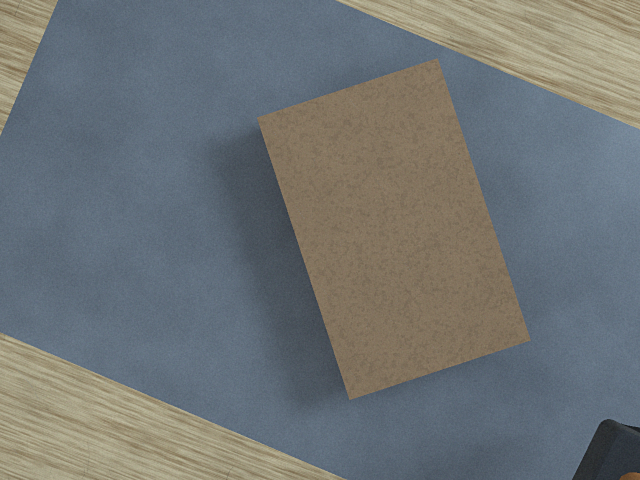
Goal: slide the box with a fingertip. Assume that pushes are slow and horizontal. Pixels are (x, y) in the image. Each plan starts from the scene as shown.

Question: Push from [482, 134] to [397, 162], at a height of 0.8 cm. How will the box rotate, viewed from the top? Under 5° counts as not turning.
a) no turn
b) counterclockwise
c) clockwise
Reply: b

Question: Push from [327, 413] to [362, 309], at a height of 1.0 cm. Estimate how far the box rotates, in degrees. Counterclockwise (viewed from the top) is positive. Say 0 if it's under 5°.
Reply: 14

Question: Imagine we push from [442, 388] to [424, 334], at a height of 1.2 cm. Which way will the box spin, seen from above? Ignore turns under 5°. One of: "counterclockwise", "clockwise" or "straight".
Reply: straight

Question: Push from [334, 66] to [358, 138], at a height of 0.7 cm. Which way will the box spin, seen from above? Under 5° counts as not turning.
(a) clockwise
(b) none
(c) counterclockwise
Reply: b

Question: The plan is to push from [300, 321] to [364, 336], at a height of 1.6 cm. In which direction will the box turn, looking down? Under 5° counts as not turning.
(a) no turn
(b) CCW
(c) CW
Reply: b

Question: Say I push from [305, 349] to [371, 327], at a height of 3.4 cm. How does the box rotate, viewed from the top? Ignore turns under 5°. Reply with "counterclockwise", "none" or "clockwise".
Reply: counterclockwise

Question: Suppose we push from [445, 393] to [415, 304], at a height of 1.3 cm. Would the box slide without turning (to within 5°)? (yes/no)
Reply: yes

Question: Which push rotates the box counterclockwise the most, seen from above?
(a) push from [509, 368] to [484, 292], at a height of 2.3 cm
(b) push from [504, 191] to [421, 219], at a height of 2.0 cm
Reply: (a)

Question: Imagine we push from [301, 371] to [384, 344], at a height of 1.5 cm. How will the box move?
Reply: It slides, and turns counterclockwise by about 15° (seen from above).

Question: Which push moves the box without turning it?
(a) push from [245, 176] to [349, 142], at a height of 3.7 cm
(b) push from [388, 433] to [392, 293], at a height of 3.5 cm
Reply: (b)
